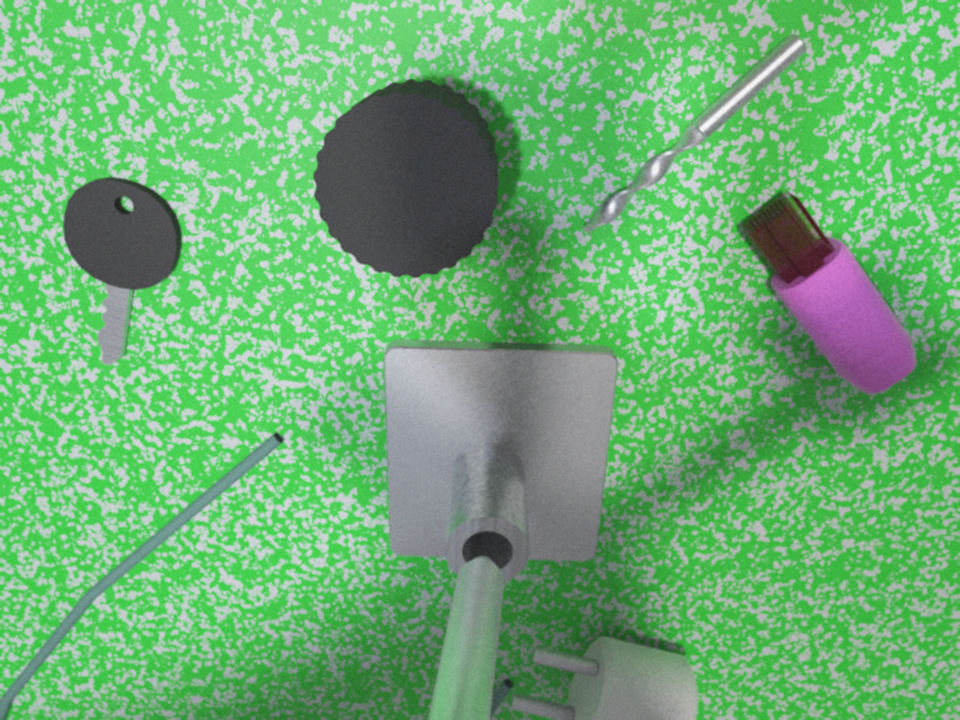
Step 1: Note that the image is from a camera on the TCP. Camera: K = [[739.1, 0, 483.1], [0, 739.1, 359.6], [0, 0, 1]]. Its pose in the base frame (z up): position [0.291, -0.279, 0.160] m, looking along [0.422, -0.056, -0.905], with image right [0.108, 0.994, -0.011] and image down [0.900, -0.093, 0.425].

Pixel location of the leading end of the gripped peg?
(483, 563)
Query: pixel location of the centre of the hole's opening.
(487, 551)
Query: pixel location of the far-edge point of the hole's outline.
(487, 571)
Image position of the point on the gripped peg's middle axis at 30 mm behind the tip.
(466, 669)
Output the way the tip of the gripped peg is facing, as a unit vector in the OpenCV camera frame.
[0.09, -0.31, 0.94]
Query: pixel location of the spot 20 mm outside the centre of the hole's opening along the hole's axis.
(486, 621)
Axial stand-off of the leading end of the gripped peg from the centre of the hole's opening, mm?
8.4 mm
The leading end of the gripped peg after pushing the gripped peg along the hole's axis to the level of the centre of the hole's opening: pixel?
(483, 537)
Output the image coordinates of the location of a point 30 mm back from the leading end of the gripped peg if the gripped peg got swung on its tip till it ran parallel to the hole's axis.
(481, 686)
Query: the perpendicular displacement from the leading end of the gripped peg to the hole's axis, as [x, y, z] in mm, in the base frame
[4.0, 0.4, 0.0]
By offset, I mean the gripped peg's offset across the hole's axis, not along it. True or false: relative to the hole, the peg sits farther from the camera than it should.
False
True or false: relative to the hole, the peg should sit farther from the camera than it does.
True
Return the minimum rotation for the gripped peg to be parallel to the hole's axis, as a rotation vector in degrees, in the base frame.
[-4, 7, 0]
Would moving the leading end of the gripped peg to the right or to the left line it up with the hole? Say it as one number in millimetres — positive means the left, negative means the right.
-0.9
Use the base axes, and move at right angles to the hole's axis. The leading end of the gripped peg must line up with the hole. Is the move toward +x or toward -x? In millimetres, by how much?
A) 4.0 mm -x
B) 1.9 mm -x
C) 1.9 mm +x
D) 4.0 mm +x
D
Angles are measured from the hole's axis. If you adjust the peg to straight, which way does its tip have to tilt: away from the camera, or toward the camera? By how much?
Toward the camera, 7 degrees
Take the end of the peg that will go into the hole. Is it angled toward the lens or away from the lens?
Away from the lens
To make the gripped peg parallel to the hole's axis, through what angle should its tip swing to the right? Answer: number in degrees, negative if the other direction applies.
-5
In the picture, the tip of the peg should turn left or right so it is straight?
left
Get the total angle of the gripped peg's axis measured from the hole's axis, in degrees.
8°
